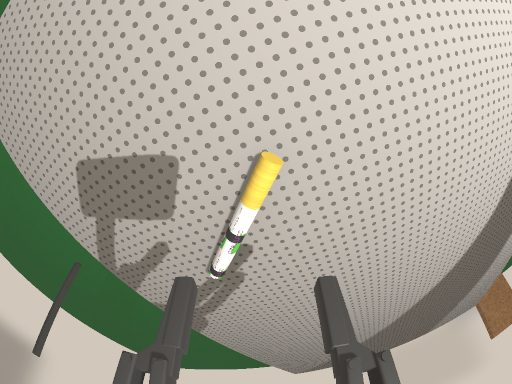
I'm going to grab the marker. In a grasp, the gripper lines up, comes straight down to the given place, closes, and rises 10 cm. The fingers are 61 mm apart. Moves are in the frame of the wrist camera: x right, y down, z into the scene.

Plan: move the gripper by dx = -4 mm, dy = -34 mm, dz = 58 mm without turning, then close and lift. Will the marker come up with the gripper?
No.
